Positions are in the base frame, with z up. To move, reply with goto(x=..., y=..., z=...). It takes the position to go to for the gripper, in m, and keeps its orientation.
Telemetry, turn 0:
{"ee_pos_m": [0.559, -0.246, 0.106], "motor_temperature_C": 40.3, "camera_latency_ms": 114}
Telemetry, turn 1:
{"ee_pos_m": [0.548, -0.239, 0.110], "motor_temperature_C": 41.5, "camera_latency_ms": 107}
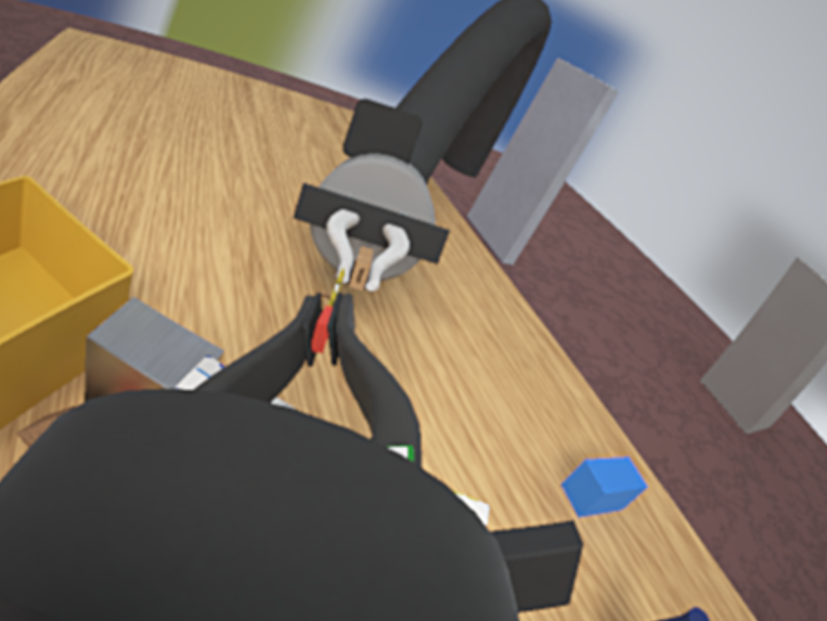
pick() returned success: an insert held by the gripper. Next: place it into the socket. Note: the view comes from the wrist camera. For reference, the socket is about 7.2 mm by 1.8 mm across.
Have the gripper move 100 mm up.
goto(x=0.548, y=-0.239, z=0.210)
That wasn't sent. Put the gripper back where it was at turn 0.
goto(x=0.559, y=-0.246, z=0.106)
